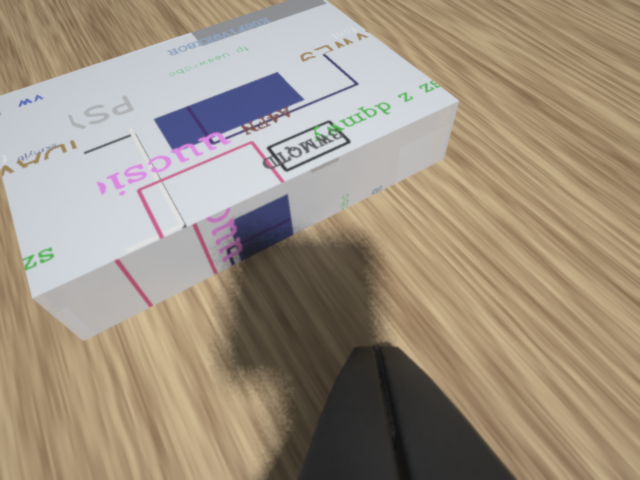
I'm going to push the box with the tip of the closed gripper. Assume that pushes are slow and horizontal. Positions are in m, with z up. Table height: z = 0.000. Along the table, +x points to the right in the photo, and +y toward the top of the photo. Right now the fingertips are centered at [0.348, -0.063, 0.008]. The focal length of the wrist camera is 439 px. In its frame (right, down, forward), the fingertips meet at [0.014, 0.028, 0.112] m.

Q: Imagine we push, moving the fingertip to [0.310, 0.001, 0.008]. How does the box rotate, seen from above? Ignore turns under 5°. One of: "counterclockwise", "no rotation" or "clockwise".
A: no rotation

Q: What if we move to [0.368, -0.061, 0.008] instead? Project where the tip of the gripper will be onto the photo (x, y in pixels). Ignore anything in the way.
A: [452, 342]

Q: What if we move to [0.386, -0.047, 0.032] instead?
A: [544, 242]
